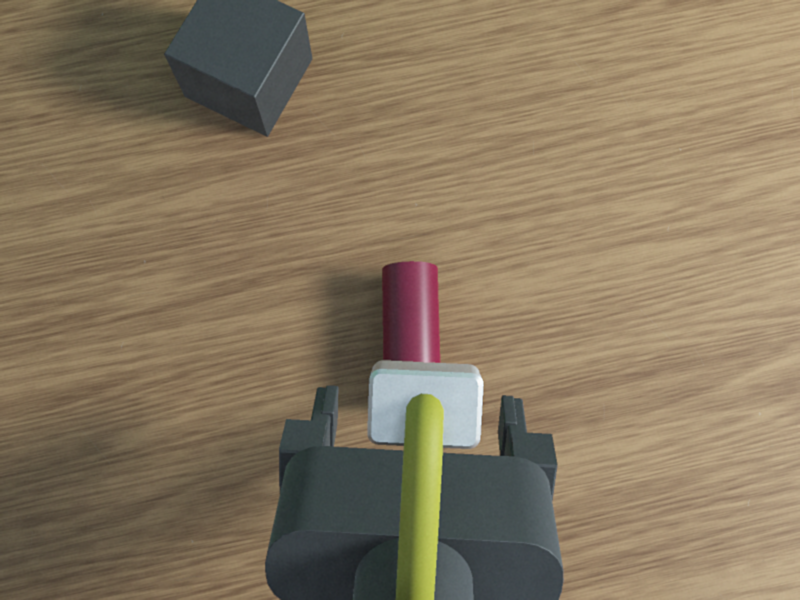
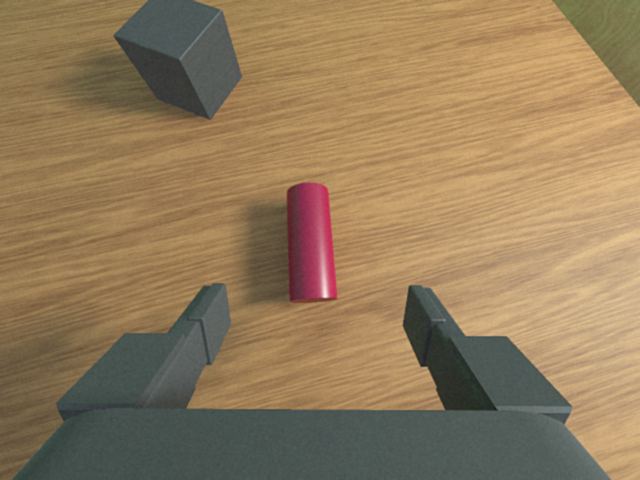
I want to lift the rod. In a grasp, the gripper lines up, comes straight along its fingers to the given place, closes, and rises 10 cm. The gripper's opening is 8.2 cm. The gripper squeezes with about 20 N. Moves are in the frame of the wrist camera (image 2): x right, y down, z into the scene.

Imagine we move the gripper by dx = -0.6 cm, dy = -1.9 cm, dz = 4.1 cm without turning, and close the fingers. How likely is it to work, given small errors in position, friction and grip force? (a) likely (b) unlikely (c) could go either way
b
